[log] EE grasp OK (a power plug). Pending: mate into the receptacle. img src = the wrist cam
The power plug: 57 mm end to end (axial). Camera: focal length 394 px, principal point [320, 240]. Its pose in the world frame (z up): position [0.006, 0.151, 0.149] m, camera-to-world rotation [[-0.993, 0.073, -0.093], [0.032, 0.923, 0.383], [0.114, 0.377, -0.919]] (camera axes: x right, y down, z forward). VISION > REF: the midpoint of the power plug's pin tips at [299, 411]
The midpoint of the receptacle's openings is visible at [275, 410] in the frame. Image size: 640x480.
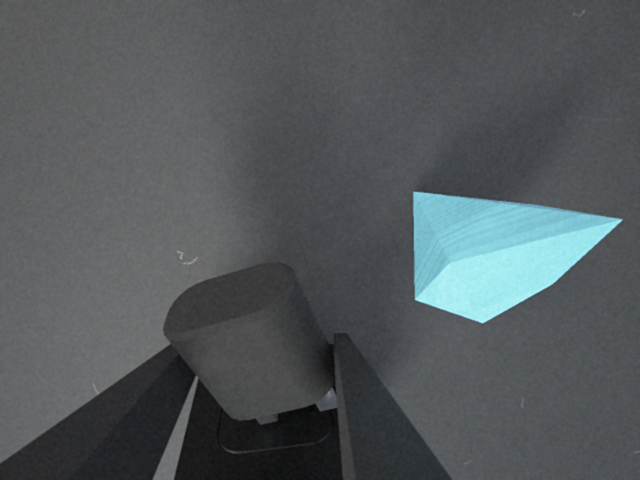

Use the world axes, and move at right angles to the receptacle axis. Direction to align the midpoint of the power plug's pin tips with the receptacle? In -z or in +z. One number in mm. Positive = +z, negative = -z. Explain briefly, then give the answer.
Move right ≈ -8.2 mm, along [-1.00, 0.00, -0.03]
Move away from the camera ≈ 7.1 mm, along [0.03, 0.00, -1.00]
z: -8.2 × -0.03 + 7.1 × -1.0 = -6.9 mm
Answer: -6.9

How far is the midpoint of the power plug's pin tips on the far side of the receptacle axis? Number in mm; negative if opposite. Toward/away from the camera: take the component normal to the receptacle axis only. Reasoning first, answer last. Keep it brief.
Tip at [299, 411], receptacle at [275, 410]
Gap along the axis ≈ 5.3 mm
Pushed straight in, it lands at [299, 423]
Its miss has a component of 15.5 px towards the camera
Scale that way ≈ 2.19 px/mm
Offset = 15.5 / 2.19 = 7.1 mm
Answer: -7.1

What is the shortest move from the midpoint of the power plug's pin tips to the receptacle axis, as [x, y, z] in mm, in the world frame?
[8.4, 0.0, -6.8]

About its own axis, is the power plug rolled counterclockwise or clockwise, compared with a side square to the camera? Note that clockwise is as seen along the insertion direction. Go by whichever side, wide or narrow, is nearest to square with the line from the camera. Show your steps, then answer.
Across its tip, its midline runs from [261, 420] to [337, 402]
Square to the camera, that would run from [264, 437] to [332, 386]
So it's rolled about 29° clockwise
Answer: Clockwise

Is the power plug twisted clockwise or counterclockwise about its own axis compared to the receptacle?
Clockwise

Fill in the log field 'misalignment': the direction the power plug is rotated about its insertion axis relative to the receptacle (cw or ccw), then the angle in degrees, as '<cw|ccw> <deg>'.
cw 7

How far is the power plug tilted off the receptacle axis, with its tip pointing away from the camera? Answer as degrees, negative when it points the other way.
8

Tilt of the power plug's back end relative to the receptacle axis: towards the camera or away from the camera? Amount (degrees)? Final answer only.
8° towards

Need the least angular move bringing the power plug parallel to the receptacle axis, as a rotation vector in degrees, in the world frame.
[9, 0, -18]

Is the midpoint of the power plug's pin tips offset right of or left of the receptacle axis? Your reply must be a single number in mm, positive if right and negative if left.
8.2

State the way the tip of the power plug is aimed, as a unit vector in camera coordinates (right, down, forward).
[0.32, 0.79, 0.52]

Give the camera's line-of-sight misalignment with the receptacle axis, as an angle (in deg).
45

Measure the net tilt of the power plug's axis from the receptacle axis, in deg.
20
